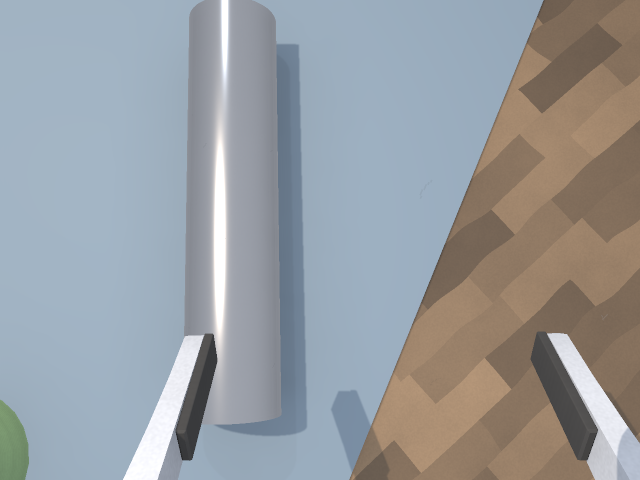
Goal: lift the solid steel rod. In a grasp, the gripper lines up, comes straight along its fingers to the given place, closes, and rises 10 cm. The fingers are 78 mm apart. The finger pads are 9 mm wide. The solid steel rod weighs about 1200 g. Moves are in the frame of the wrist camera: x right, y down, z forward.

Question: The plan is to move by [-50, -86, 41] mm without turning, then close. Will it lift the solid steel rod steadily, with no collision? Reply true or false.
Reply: false

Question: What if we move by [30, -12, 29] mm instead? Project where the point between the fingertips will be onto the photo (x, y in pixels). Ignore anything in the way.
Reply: [463, 288]

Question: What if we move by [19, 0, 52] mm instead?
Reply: [414, 315]
